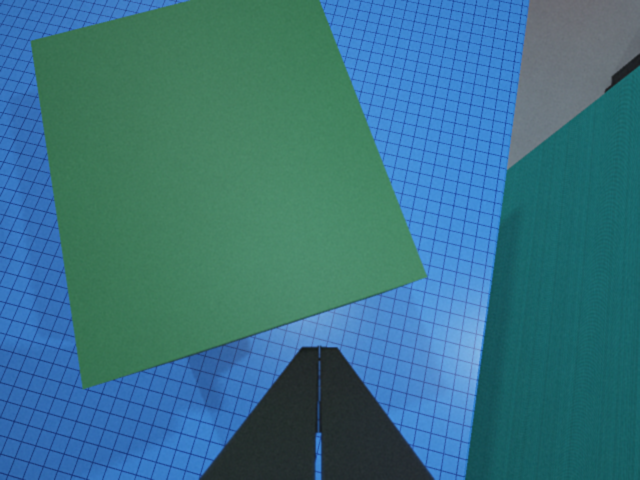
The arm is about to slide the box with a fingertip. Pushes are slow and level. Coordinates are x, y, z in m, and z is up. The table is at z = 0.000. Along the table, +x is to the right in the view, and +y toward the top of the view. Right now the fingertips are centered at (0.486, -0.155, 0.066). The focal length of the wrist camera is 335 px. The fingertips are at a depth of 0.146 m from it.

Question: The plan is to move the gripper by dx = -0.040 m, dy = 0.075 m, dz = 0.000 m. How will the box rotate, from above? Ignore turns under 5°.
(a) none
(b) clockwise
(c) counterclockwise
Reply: a

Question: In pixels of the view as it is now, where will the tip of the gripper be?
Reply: (236, 200)

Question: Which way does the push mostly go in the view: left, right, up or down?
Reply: up

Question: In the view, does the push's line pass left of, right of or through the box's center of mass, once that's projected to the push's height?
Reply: Through it

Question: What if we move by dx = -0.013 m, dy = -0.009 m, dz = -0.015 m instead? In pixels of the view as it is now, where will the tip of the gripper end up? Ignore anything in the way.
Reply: (291, 380)

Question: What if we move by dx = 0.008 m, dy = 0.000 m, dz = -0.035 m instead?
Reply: (335, 355)

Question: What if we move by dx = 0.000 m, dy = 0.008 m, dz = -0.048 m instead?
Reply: (319, 337)

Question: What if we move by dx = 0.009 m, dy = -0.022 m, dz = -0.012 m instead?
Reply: (339, 410)

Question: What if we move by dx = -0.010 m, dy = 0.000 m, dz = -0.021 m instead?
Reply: (299, 358)

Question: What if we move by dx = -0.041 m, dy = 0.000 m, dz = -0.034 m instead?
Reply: (242, 355)

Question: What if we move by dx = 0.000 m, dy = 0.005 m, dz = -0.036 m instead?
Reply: (319, 345)
